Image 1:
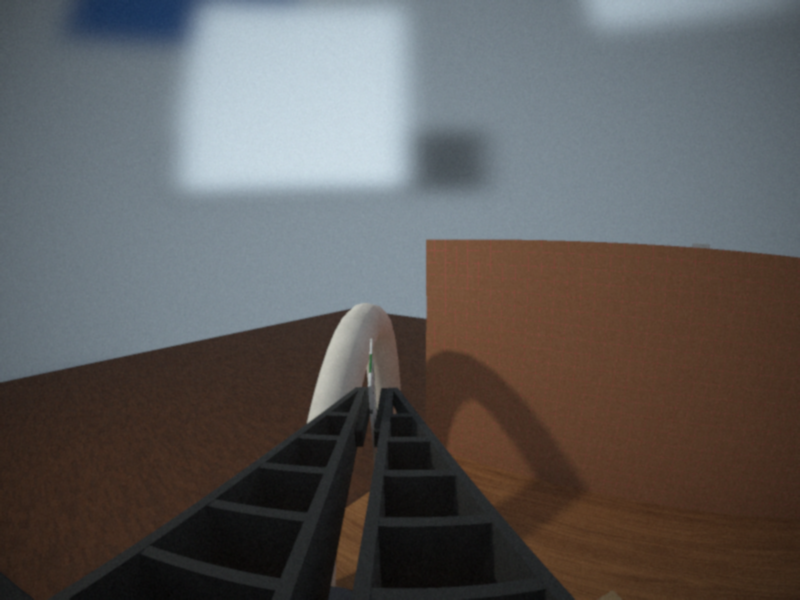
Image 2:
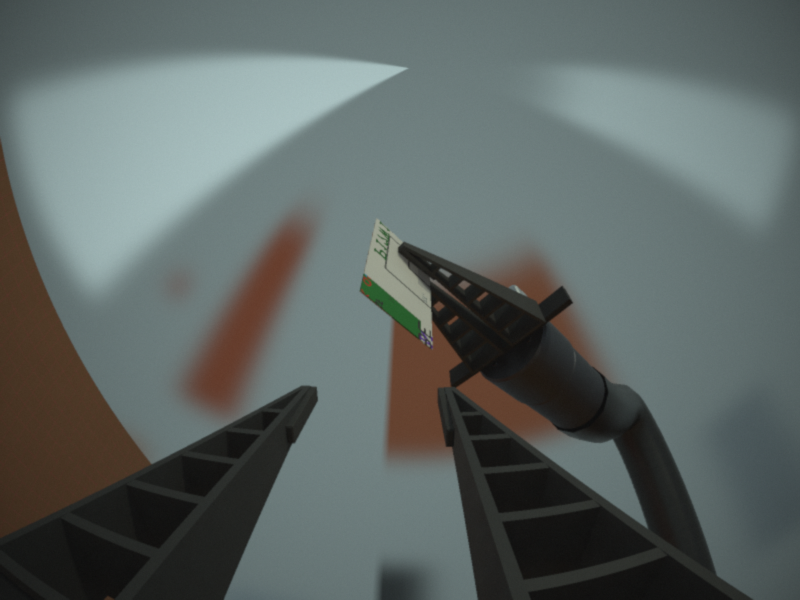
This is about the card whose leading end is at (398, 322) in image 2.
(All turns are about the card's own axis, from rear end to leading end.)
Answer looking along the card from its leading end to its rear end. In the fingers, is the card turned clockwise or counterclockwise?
Clockwise
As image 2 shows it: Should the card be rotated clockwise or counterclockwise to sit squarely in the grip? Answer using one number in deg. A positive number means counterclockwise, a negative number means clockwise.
+5
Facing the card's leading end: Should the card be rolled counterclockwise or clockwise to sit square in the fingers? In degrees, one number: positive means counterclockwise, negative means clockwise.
+5
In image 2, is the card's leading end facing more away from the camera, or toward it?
Toward
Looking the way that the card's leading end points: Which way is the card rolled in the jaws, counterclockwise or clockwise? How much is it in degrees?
5° counterclockwise
